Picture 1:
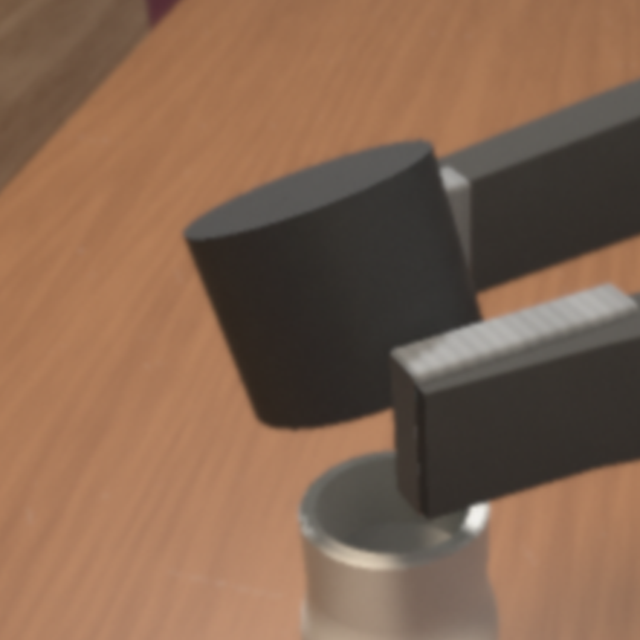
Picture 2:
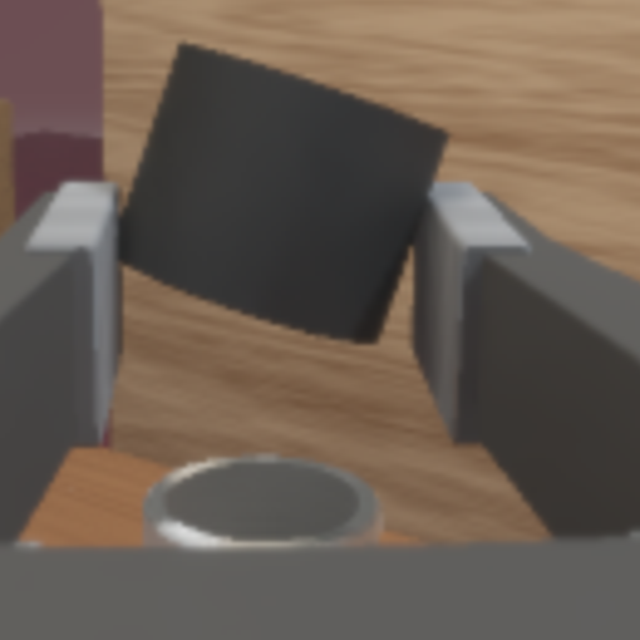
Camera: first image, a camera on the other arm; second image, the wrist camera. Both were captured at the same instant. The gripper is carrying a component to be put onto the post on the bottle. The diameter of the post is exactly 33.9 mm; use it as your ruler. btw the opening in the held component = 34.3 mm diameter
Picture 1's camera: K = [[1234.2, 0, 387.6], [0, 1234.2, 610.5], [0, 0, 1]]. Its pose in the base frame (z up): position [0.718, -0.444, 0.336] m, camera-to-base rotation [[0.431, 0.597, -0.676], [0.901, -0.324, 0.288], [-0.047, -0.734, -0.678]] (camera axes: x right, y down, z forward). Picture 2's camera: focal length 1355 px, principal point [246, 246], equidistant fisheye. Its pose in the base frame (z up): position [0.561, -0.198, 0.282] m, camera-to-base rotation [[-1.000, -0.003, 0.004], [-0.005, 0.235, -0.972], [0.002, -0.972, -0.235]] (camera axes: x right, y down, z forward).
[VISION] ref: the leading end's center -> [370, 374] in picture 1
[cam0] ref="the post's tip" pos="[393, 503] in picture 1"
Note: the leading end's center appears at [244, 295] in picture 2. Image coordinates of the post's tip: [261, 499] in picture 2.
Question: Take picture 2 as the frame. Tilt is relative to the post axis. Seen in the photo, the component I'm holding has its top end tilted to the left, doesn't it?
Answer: No
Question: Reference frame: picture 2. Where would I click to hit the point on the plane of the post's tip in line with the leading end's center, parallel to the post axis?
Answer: [244, 488]
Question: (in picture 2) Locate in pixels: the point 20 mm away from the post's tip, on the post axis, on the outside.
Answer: [262, 366]
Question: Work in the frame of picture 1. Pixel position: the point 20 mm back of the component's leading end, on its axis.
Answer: [328, 253]
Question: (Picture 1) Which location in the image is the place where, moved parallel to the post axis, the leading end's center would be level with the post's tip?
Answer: [380, 518]
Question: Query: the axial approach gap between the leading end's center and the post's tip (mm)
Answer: 29 mm
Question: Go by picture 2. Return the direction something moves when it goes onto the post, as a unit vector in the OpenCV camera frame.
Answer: [0.00, 0.97, 0.23]
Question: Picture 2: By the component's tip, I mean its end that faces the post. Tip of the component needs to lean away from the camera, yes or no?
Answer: Yes
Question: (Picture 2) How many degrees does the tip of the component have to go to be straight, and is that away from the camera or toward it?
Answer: 9°, away from the camera
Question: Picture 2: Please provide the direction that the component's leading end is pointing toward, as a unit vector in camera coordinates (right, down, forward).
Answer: [-0.32, 0.94, 0.08]
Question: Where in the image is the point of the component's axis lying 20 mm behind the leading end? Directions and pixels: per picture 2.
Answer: [291, 158]
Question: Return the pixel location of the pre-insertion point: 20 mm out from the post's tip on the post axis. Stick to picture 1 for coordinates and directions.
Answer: [387, 408]
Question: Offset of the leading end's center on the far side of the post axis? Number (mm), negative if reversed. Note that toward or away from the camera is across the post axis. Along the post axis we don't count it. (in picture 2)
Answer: 4
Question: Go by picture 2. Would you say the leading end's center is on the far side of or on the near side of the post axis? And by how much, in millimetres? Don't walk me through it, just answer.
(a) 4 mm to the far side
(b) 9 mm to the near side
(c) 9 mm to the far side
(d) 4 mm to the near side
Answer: a
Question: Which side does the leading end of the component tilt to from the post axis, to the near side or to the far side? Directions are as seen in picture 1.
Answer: Near side
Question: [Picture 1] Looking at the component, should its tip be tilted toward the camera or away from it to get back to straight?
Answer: away
